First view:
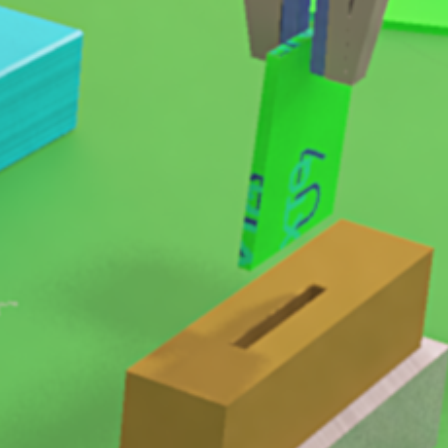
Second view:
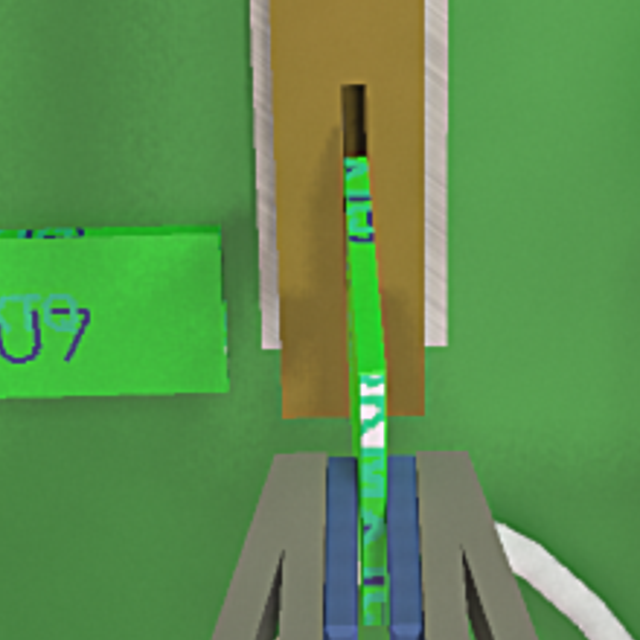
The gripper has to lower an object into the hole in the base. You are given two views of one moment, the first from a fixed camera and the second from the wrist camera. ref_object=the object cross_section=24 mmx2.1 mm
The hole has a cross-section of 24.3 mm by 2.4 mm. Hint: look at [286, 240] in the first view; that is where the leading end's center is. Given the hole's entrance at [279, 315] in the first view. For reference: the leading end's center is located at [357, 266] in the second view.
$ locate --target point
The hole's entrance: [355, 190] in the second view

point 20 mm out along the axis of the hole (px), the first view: [293, 186]
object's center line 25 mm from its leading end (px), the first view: [309, 77]
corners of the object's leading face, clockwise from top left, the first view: [237, 267], [319, 210], [332, 214], [250, 272]
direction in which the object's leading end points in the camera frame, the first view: [-0.11, 0.91, 0.41]
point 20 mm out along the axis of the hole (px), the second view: [354, 305]
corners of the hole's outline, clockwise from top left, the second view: [341, 86], [365, 85], [367, 291], [345, 291]
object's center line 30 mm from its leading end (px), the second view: [372, 485]
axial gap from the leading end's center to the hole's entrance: 12.1 mm
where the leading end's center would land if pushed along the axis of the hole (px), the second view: [357, 199]
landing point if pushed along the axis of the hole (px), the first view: [277, 318]
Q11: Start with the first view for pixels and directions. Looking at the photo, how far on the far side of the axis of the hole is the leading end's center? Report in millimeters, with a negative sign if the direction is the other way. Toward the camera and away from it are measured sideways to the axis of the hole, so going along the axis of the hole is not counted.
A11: -1.0
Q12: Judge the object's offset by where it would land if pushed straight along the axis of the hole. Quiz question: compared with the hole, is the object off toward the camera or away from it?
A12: Toward it
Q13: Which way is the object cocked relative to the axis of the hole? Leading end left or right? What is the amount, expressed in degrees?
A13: left, 2°
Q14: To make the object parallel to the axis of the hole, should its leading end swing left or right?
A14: right
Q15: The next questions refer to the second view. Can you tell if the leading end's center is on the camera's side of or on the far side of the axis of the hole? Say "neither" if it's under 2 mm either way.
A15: neither
